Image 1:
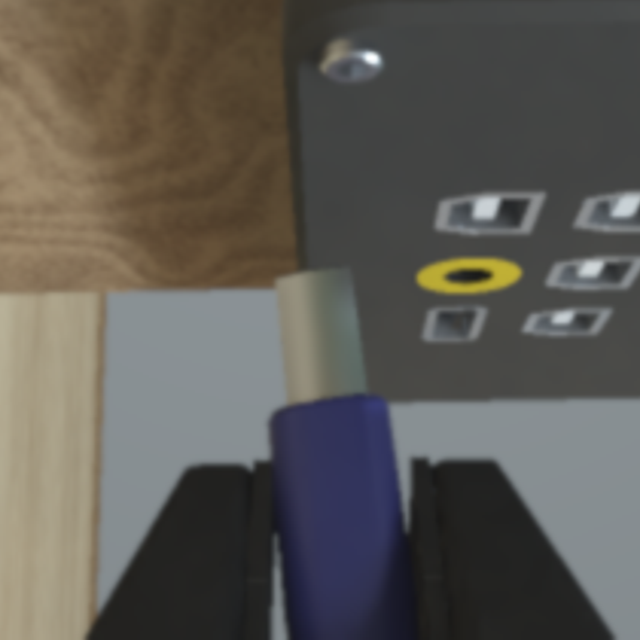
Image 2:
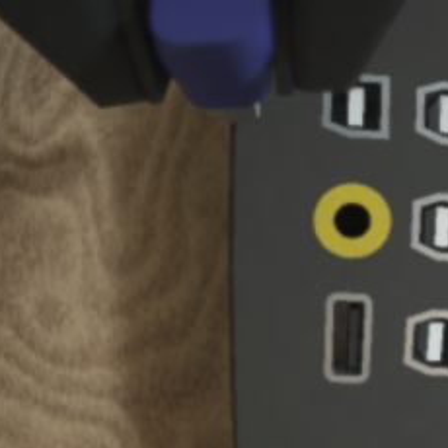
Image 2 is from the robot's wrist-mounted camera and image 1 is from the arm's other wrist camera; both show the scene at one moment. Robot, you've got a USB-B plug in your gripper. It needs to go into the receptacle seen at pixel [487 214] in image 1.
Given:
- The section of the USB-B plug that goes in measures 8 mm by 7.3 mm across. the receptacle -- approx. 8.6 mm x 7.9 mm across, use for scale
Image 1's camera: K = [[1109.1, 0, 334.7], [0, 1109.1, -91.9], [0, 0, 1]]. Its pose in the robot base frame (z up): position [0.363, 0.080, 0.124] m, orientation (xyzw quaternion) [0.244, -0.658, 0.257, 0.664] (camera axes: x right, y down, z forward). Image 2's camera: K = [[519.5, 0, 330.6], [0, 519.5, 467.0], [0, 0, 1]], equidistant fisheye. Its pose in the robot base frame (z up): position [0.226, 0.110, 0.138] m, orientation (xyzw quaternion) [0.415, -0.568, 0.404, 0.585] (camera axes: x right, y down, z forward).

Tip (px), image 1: [312, 281]
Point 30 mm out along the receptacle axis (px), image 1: [522, 550]
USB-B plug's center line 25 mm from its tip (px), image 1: [346, 571]
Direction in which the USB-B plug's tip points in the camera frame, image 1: [-0.13, -0.80, 0.59]
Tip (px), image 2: [234, 98]
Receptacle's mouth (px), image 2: [356, 105]
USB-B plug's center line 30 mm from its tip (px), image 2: [212, 18]
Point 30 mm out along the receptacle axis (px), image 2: [369, 34]
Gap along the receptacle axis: 6.4 mm
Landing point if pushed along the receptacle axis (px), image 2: [241, 109]
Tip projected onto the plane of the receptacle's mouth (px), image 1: [312, 219]

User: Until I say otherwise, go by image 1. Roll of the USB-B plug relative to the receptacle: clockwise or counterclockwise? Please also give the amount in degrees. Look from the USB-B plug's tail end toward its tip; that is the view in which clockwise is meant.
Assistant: 0°

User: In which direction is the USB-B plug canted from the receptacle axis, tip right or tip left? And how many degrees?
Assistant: Left, 6°

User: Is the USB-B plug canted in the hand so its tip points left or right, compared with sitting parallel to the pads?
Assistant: Left

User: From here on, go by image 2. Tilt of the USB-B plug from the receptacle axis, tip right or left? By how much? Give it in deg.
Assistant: Left, 6°

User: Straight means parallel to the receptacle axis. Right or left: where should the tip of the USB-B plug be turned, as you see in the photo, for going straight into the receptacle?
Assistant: right

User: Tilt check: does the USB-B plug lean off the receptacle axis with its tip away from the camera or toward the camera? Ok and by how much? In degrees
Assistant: Away, 1°

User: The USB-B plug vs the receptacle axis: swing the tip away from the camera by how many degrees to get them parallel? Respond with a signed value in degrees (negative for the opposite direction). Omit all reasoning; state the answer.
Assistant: -1
